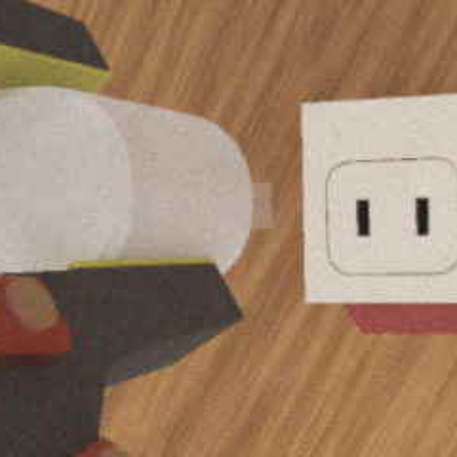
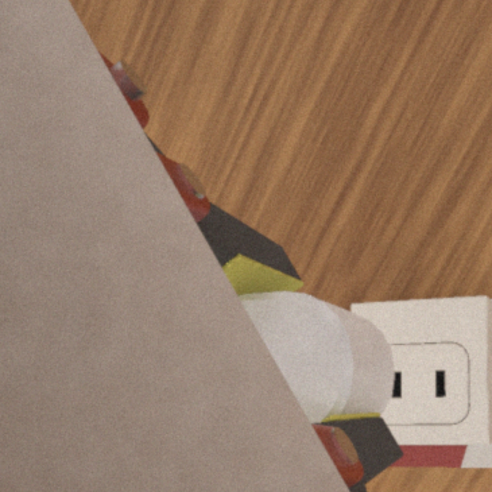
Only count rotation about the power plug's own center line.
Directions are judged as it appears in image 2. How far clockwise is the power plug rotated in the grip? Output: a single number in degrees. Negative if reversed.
30
